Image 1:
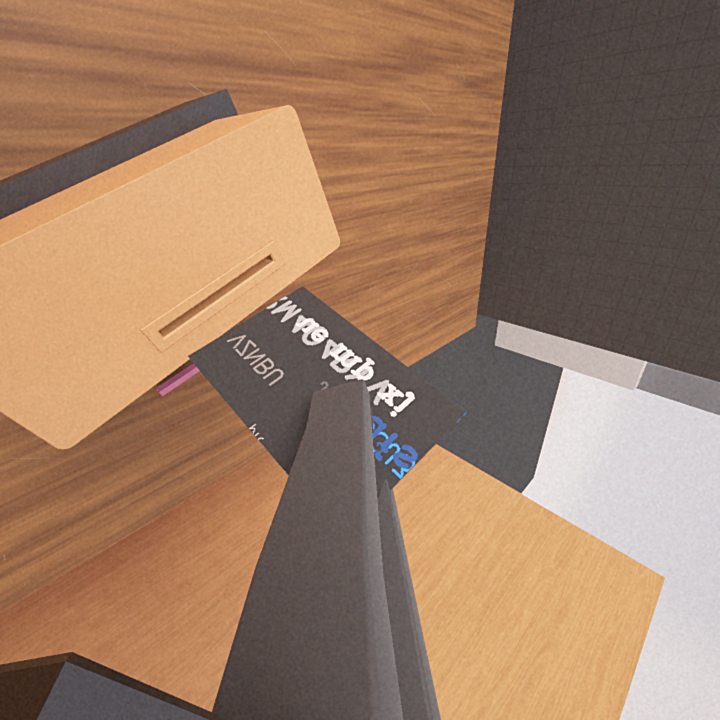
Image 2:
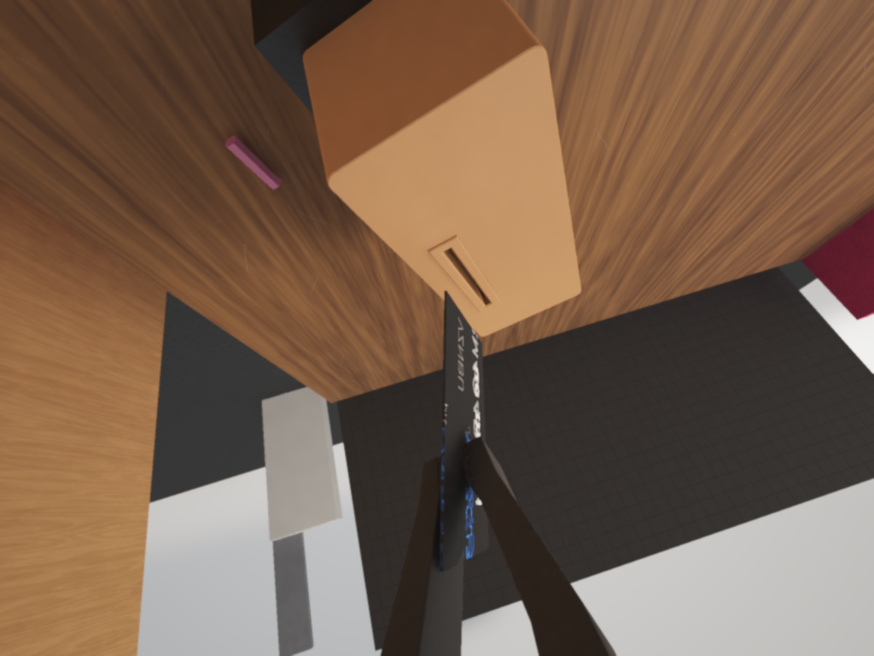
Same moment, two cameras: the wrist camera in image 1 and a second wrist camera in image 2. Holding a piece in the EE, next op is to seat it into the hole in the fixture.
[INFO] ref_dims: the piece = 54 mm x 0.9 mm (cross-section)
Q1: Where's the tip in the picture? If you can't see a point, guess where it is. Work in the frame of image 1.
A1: [249, 318]

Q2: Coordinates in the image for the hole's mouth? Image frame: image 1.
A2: [221, 293]

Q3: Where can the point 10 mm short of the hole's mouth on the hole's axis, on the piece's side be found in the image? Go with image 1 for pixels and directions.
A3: [232, 299]

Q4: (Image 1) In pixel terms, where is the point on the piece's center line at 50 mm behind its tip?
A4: [330, 395]

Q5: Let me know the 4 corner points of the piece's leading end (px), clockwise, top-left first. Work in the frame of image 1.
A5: [190, 353], [299, 287], [300, 288], [191, 355]

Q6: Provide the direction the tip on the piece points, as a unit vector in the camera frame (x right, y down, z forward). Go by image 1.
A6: [-0.69, -0.57, 0.45]

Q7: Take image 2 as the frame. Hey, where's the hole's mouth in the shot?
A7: [470, 282]

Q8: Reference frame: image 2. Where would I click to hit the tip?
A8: [466, 320]

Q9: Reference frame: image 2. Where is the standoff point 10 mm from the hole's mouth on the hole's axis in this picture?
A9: [478, 300]

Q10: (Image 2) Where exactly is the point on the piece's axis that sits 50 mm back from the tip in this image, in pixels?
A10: [467, 442]

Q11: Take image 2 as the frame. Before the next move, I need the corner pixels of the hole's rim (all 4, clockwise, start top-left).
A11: [443, 252], [450, 248], [491, 303], [485, 306]

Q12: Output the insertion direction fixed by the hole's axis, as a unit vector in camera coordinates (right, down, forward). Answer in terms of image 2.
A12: [-0.28, -0.85, 0.45]

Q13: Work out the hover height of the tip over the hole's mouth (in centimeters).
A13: 1.63 cm

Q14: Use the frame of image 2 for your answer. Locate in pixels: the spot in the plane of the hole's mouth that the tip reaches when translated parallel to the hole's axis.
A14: [454, 289]

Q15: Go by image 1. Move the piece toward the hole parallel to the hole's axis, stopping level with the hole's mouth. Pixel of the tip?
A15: [230, 309]

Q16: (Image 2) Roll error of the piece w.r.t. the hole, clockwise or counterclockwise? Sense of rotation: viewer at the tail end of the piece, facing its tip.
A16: Clockwise

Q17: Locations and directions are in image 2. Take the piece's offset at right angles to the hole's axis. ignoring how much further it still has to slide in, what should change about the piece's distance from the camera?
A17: make it closer

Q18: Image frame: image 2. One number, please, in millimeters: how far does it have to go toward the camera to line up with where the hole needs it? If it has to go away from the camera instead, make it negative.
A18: +1.2 mm
